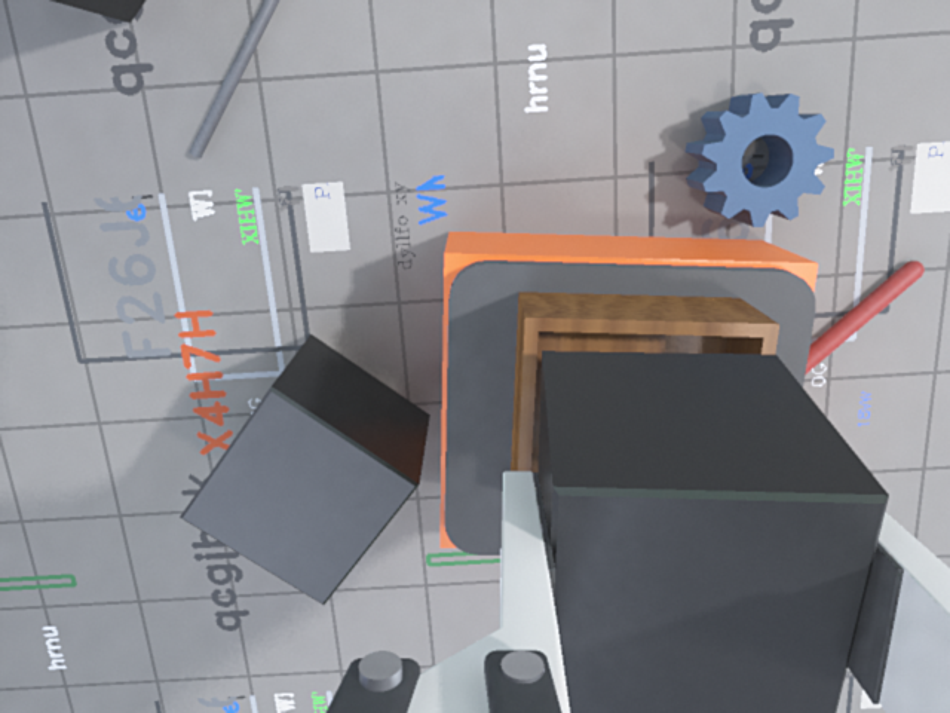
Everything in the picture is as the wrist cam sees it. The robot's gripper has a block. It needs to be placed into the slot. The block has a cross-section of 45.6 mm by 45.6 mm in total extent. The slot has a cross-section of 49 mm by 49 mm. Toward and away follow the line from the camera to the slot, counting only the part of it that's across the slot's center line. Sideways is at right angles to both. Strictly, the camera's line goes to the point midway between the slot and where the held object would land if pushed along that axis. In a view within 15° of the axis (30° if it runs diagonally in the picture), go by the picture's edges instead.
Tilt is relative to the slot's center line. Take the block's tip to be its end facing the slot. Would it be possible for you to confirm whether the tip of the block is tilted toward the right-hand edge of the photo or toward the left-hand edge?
It is tilted toward the right-hand edge.
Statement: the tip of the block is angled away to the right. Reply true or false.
true
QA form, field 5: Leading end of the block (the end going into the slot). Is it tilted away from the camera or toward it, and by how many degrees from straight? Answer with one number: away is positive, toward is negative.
-4°
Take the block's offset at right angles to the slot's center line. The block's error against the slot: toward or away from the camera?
Toward
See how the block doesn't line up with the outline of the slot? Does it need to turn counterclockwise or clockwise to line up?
clockwise
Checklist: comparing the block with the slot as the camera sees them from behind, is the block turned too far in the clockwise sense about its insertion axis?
No
